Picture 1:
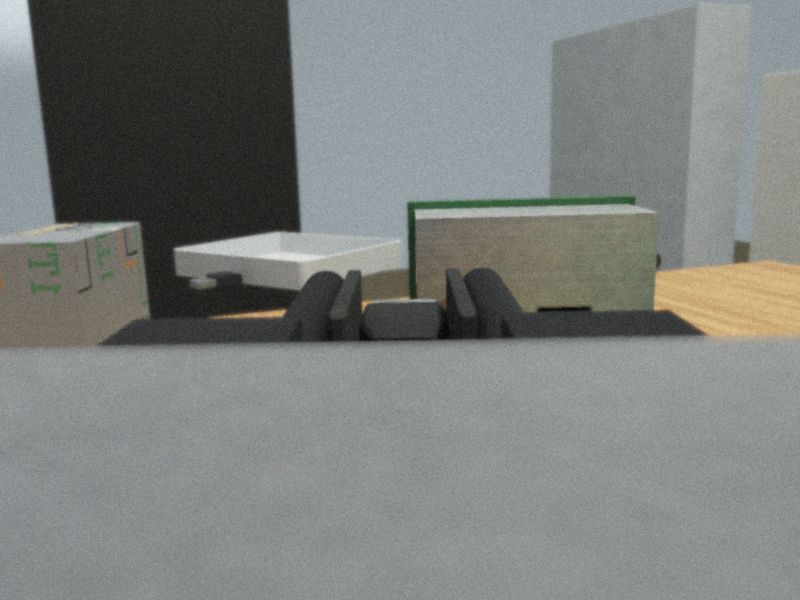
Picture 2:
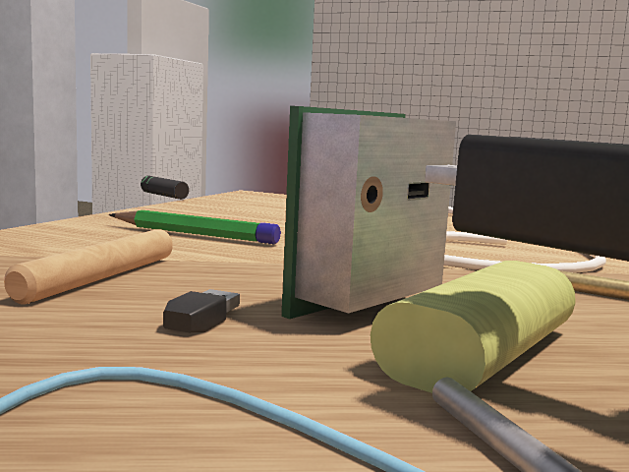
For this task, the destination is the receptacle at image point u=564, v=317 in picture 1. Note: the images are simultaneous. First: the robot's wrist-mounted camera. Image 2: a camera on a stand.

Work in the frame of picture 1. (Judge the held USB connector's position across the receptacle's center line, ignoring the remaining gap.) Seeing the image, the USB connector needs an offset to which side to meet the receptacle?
The right
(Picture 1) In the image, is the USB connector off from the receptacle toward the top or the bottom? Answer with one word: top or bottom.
top
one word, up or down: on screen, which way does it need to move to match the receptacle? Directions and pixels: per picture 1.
down
